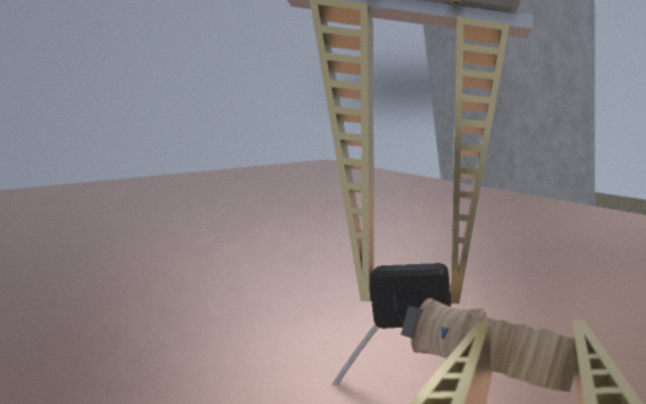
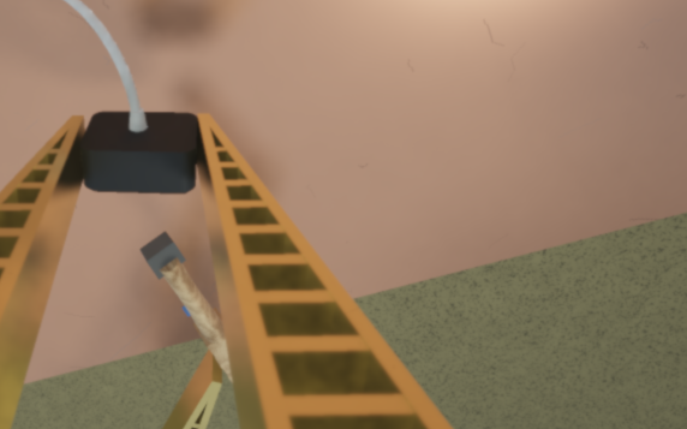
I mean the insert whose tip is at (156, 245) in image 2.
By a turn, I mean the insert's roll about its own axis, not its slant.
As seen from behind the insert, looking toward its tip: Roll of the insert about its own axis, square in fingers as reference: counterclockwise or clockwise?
Clockwise
